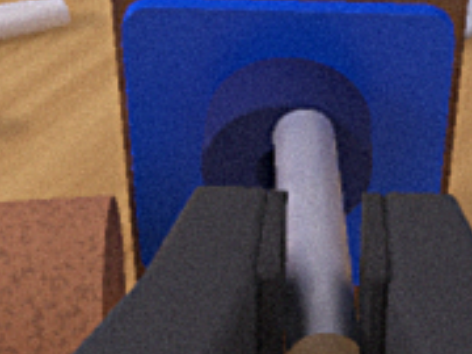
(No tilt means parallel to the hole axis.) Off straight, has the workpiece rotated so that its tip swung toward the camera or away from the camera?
Away from the camera

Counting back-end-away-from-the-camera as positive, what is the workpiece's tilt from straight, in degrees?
-5 degrees

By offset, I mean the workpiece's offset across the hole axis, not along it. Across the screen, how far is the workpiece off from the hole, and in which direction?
1.7 mm to the right

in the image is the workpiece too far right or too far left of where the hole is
too far right

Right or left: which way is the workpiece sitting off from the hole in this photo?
right

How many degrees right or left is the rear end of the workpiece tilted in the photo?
5° right.

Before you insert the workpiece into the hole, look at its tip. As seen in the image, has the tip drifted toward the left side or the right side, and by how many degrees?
The left side, 5 degrees

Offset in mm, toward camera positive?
7.0 mm

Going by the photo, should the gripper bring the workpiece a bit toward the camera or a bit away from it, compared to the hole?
A bit away from the camera, 7.0 mm.
